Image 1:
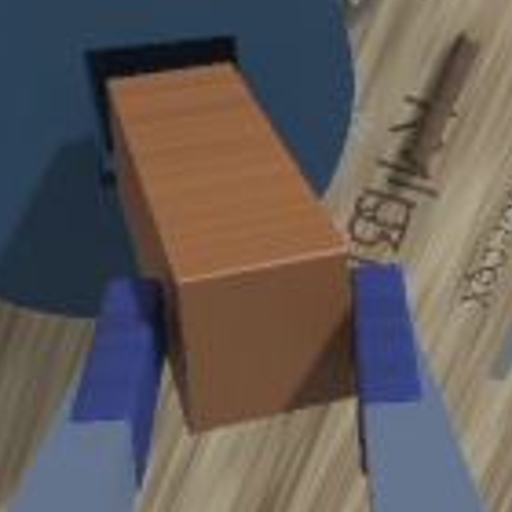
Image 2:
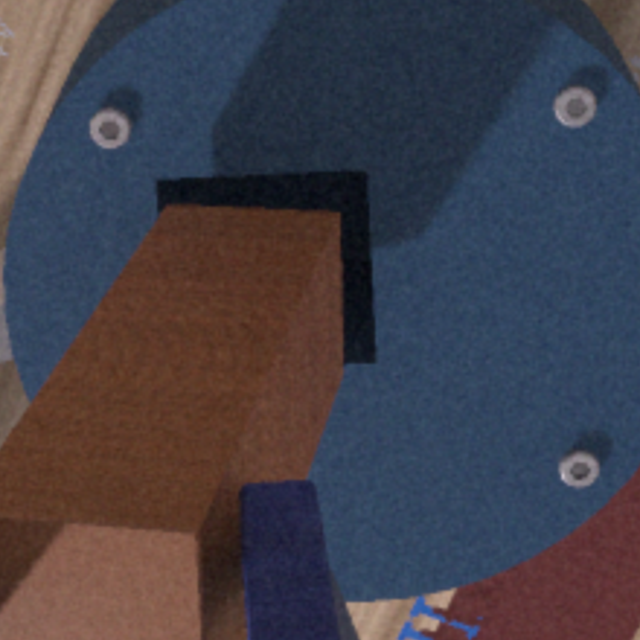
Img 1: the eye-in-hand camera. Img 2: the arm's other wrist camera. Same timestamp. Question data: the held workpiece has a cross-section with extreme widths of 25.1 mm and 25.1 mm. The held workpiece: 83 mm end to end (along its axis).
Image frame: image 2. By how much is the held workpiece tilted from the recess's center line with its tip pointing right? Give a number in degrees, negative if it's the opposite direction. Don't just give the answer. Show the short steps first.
Tip at (256, 287)
50 mm back along its center line: (168, 463)
If it were straight, that would be at (240, 465)
The difference has a component of 72.8 px left
At about 8.48 px/mm, that's 72.8 / 8.48 = 8.6 mm
Its rear end leans asin(8.6 / 50) = 10° that way, so its tip points right
=> 10
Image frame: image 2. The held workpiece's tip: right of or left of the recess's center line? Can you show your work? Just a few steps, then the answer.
Tip at (256, 287), recess at (267, 272)
Gap along the axis ≈ 6.8 mm
Pushed straight in, it lands at (258, 268)
Its miss has a component of 9.3 px left
Scale that way ≈ 6.75 px/mm
Offset = 9.3 / 6.75 = 1.4 mm
=> Left
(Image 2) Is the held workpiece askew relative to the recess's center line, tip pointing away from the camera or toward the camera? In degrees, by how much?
1° toward
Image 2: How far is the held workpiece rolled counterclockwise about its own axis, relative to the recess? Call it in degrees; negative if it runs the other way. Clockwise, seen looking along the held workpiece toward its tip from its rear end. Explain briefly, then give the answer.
Across its tip, its midline runs from (172, 283) to (342, 292)
Matched to the recess, that would run from (173, 285) to (342, 290)
So it's rolled about 1° clockwise
=> -1
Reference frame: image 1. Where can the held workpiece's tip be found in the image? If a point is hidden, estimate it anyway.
(173, 127)
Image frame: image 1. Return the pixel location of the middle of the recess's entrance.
(167, 112)
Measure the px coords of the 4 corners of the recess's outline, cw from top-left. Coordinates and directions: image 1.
(83, 50), (234, 35), (248, 171), (101, 188)
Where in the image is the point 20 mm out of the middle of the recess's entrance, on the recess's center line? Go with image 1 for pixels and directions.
(166, 151)
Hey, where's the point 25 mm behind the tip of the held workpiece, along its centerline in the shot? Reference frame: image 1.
(196, 177)
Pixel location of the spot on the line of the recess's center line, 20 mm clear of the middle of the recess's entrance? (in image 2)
(262, 332)
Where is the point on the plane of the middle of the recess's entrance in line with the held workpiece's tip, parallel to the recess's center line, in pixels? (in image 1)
(174, 114)
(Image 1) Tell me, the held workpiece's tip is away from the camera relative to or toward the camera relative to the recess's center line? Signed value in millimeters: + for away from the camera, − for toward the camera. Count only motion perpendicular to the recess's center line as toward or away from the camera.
0.5
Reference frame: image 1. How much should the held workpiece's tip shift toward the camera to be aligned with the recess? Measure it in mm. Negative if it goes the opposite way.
0.5
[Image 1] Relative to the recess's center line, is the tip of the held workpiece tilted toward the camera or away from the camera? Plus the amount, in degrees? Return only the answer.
1° away
